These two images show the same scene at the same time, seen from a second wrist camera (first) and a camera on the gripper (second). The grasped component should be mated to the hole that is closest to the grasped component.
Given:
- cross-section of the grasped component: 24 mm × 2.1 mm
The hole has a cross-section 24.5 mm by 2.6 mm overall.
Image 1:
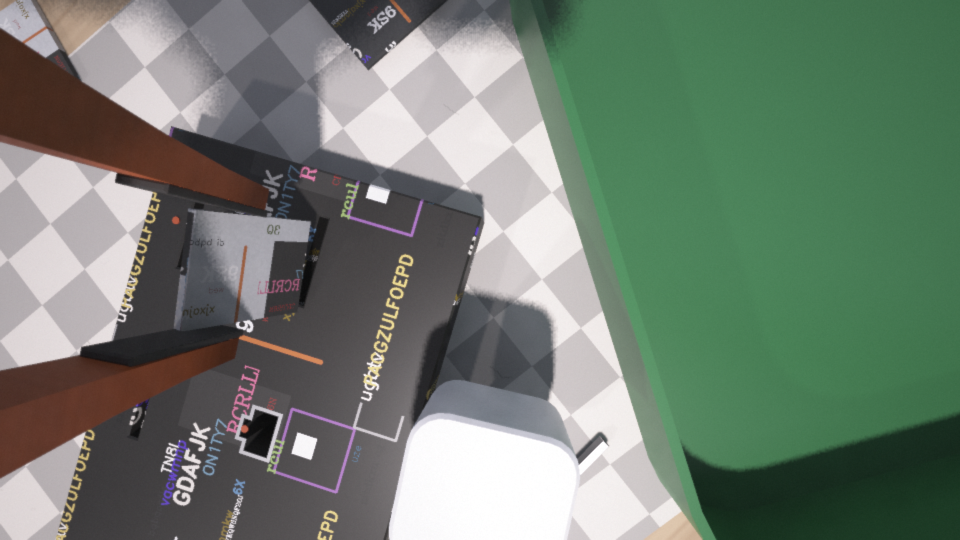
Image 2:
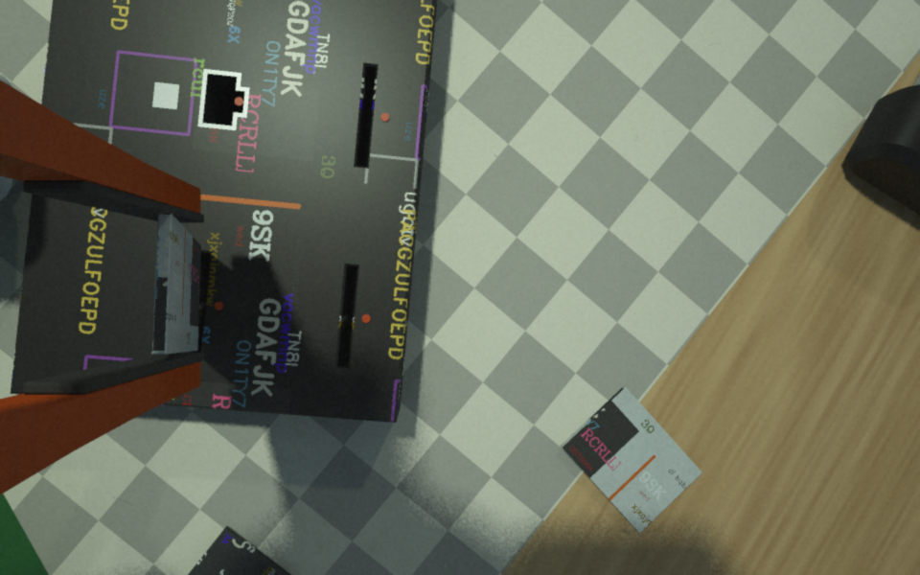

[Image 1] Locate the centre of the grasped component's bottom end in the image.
[301, 266]
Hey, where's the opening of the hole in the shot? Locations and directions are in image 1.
[310, 261]
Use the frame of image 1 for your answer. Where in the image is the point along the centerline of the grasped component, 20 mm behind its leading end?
[236, 268]
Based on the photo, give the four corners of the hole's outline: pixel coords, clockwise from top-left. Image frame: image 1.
[318, 216], [328, 218], [302, 306], [293, 303]
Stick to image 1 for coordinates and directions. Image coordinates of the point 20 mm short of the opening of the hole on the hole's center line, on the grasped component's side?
[271, 260]
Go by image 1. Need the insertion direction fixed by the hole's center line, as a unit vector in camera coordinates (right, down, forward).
[0.06, -0.01, 1.00]
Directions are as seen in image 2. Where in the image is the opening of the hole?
[199, 304]
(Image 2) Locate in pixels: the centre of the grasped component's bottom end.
[194, 297]
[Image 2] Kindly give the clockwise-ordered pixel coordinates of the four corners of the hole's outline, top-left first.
[198, 251], [210, 253], [199, 356], [188, 355]
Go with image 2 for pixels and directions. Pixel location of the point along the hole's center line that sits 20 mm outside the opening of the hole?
[153, 305]
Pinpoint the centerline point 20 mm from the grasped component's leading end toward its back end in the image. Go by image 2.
[176, 289]
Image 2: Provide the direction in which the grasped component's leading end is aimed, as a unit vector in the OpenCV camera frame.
[-0.32, 0.10, 0.94]
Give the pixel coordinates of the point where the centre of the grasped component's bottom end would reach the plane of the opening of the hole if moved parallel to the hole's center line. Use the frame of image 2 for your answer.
[201, 297]
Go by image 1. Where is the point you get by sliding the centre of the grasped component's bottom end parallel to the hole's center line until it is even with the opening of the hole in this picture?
[307, 266]
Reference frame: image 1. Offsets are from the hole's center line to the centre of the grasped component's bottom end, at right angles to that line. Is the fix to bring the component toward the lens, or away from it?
Toward the lens, 1 mm.
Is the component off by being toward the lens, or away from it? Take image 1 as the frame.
Away from the lens, 1 mm.
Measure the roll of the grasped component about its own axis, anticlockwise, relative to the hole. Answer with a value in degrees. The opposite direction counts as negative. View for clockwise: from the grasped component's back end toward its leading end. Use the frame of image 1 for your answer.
5
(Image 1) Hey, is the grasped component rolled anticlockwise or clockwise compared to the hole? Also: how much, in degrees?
5° anticlockwise
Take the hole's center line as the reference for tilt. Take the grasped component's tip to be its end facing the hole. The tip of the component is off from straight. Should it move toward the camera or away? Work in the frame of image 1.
away
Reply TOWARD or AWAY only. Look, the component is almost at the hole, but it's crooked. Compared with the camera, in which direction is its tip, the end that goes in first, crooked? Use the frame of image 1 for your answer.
TOWARD
